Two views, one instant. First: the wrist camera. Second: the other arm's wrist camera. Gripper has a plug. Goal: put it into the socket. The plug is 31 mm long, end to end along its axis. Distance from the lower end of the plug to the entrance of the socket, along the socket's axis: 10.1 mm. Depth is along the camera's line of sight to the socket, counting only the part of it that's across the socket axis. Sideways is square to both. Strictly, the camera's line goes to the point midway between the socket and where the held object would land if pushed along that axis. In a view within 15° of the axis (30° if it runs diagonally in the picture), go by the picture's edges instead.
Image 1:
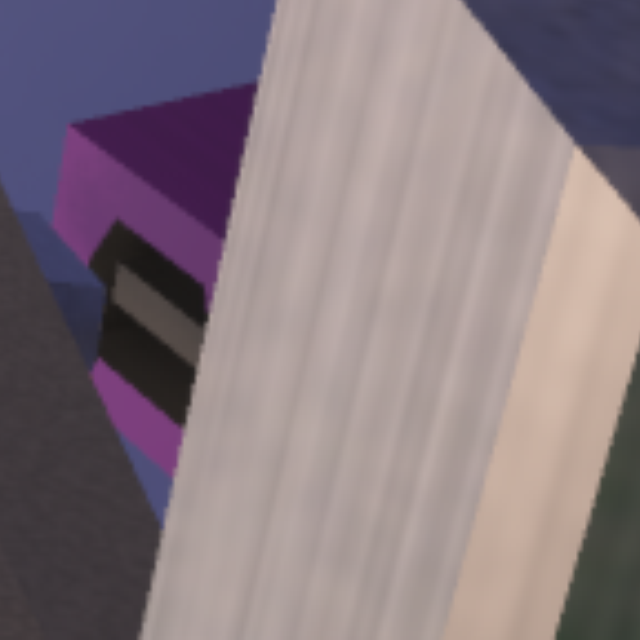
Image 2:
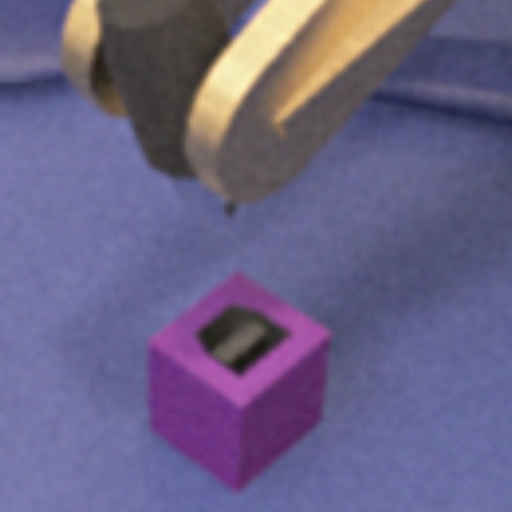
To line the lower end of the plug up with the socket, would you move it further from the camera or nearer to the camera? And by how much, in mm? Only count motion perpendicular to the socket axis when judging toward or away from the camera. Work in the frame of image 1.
further, 6.7 mm
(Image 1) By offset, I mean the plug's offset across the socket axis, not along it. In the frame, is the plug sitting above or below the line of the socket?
Above
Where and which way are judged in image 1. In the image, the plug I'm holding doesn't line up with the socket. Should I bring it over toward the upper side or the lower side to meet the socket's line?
lower
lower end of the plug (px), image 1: (47, 319)
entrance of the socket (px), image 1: (147, 321)
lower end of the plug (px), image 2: (231, 224)
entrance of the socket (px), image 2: (239, 336)
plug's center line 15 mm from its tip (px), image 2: (193, 118)
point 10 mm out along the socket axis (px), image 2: (242, 272)
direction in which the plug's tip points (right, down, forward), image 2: [0.32, 0.61, 0.73]
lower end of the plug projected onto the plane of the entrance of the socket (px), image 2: (228, 290)
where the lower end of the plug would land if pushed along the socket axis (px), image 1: (228, 273)
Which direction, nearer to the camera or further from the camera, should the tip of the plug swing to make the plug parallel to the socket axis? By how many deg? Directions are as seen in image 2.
further, 2°
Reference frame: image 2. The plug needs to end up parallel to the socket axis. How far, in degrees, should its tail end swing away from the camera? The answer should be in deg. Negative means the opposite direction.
-2
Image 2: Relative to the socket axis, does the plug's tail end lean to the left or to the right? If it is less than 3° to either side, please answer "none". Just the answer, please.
left
